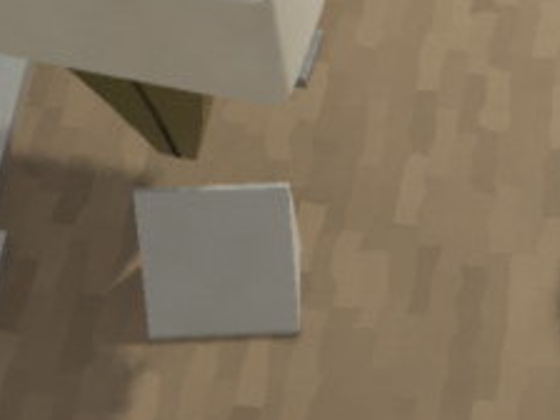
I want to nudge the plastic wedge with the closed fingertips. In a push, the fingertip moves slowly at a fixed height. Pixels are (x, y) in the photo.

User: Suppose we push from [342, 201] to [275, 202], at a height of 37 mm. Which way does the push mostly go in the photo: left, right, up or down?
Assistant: left

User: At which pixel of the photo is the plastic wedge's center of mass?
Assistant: [221, 258]

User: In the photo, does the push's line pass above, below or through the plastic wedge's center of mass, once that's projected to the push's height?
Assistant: Above it

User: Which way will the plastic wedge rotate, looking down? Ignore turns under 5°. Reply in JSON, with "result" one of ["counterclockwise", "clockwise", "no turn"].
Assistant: {"result": "counterclockwise"}
